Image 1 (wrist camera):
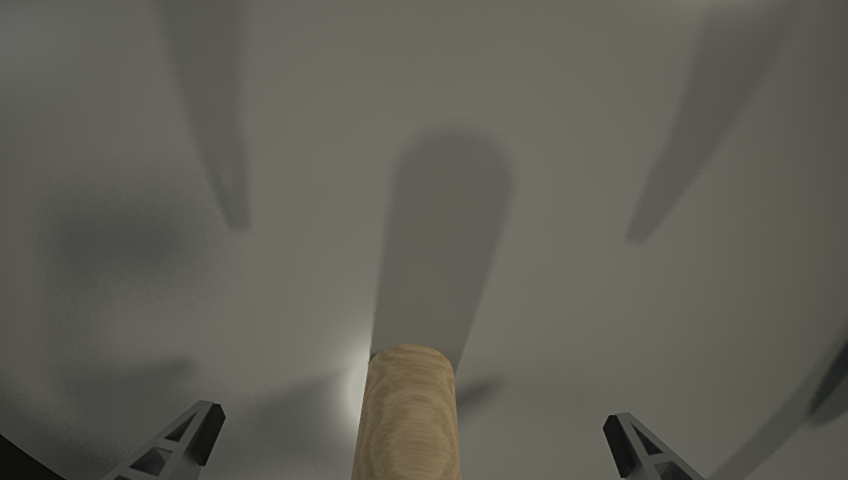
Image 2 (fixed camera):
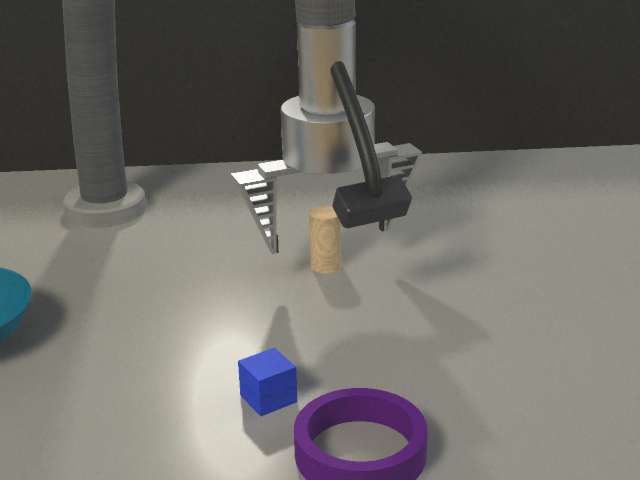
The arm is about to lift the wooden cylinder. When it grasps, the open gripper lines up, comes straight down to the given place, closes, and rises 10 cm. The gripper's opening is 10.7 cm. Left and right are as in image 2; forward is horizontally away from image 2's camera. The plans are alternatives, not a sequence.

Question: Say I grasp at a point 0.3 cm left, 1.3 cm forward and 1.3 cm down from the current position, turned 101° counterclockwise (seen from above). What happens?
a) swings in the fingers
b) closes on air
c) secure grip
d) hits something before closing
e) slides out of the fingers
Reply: c

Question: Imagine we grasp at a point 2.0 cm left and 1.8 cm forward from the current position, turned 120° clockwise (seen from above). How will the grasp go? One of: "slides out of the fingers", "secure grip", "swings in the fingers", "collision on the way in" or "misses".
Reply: slides out of the fingers

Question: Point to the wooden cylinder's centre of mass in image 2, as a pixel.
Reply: (325, 239)

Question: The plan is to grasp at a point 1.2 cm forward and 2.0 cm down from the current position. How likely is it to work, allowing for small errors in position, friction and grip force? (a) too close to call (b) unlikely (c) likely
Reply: c

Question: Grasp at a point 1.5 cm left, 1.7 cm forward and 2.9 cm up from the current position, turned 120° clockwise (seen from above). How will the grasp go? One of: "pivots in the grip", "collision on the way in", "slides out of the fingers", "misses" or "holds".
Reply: misses

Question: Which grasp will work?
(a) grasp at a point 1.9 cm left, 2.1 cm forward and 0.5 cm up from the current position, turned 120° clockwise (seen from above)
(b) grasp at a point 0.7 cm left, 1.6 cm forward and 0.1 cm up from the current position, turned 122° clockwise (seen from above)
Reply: (b)

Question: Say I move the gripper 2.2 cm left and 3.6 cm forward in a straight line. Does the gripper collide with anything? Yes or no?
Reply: No

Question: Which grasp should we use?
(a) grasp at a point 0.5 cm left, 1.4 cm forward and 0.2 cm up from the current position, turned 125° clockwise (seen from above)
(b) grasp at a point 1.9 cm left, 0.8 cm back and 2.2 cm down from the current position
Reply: (a)

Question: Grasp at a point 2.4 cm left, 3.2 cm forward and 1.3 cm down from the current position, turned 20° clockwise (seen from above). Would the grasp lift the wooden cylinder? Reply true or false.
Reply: false

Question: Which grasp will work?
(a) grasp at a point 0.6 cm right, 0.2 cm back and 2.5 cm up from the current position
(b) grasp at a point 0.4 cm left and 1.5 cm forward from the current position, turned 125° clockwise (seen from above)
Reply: (b)
